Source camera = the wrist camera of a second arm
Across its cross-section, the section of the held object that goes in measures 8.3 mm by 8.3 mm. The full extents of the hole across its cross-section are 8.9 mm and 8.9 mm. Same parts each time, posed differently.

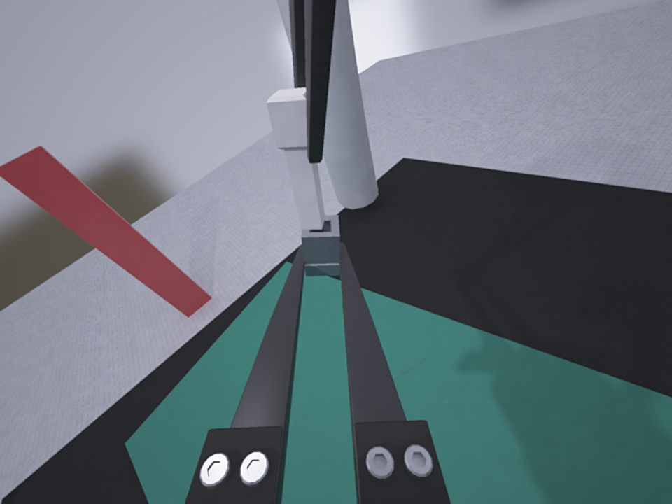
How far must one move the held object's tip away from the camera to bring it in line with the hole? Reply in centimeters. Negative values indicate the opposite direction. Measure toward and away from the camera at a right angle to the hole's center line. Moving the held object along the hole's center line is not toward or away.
0.5
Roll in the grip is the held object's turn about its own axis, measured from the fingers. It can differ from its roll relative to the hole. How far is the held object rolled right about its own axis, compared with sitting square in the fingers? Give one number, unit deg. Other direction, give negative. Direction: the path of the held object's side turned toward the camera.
-24.4
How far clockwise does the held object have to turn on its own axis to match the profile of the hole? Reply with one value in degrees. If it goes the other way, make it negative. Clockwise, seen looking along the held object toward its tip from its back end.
-9.2
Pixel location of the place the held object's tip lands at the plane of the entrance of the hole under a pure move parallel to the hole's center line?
(314, 233)
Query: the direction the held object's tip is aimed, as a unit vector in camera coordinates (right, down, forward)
[0.09, 0.75, 0.66]

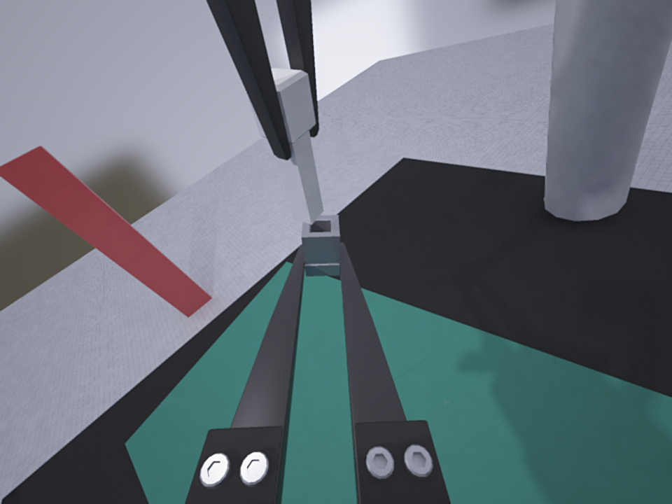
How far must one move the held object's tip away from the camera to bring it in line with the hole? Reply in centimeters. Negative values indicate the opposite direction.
0.8
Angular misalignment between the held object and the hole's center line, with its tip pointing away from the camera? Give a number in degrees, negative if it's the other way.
8.2
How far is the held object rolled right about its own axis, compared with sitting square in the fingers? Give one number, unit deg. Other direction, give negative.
0.0
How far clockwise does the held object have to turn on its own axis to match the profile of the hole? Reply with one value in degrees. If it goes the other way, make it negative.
-33.4
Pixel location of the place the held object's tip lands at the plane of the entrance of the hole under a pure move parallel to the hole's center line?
(311, 238)
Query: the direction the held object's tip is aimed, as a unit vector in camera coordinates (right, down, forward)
[0.10, 0.64, 0.76]
